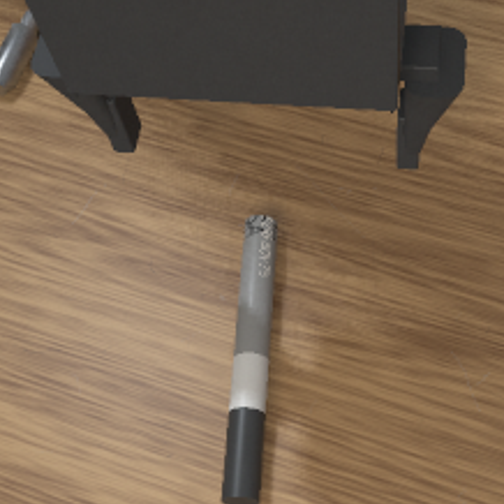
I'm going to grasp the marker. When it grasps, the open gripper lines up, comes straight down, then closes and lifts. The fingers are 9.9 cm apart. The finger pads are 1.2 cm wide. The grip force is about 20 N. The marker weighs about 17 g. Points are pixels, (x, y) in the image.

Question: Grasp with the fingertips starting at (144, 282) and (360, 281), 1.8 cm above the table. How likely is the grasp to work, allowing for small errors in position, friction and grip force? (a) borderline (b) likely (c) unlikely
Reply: c
